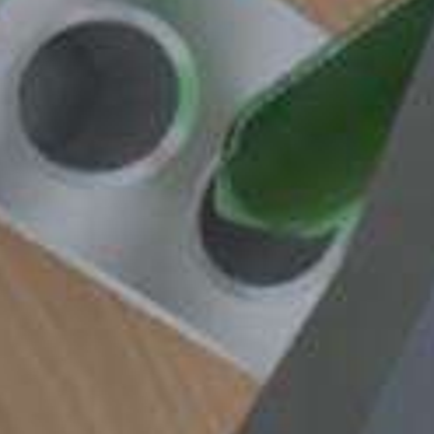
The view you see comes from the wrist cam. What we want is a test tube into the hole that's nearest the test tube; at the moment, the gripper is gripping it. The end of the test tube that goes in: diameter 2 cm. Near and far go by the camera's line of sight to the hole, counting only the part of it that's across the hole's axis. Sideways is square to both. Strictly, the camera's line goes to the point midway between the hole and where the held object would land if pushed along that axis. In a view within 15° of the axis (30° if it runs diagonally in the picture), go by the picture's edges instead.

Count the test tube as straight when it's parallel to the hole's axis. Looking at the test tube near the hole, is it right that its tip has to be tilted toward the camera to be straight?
No

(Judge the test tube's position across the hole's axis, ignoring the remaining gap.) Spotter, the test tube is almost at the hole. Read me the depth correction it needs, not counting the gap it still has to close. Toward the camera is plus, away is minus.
-9.8 mm

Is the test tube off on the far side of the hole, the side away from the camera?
No

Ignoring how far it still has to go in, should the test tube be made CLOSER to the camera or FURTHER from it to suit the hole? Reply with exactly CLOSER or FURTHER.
FURTHER

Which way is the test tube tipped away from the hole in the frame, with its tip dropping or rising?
dropping

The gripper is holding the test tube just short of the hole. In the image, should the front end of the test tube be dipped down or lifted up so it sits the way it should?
up

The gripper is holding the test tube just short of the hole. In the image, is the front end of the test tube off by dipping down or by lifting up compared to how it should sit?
down
